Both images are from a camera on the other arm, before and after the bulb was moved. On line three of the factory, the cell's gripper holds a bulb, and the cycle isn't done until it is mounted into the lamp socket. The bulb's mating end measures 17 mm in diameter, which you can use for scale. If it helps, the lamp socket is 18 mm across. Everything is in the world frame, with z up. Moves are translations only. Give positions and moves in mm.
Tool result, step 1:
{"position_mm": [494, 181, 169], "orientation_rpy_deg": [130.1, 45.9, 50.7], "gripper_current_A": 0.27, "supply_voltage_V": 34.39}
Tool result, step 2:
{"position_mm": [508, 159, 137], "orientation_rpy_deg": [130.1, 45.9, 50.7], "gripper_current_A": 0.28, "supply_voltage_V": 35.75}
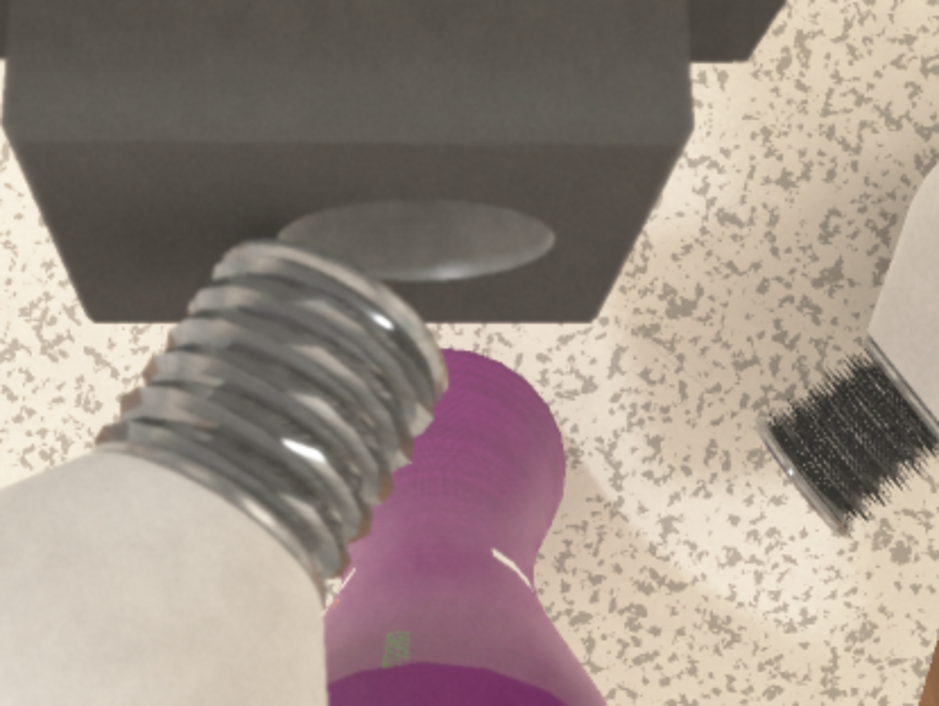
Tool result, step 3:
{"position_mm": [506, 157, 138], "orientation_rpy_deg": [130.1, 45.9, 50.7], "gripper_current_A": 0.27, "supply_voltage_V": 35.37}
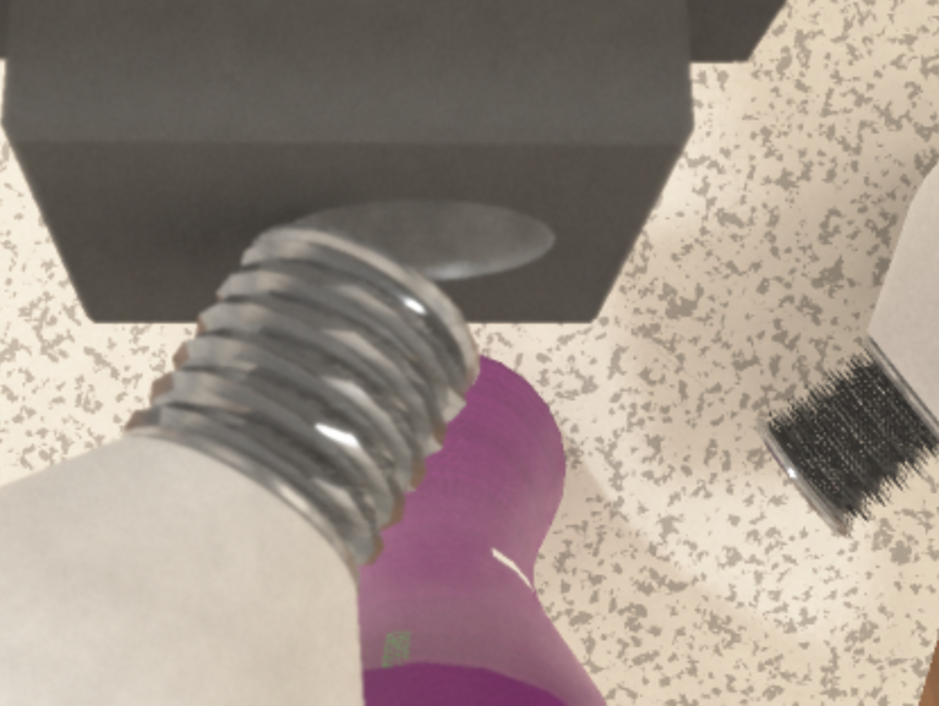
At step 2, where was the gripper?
[508, 159, 137]
